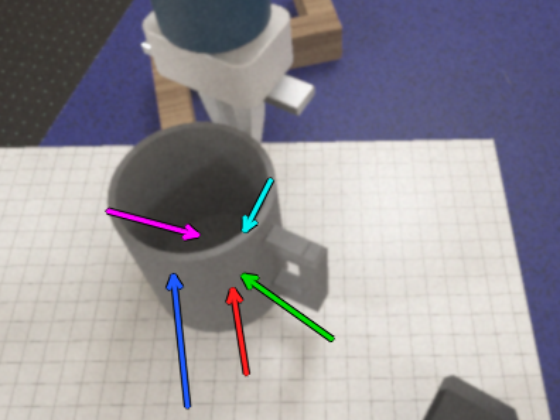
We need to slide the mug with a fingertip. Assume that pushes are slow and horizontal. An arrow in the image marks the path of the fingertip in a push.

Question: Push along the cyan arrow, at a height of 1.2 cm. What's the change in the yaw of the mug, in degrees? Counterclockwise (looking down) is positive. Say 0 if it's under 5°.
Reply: 0
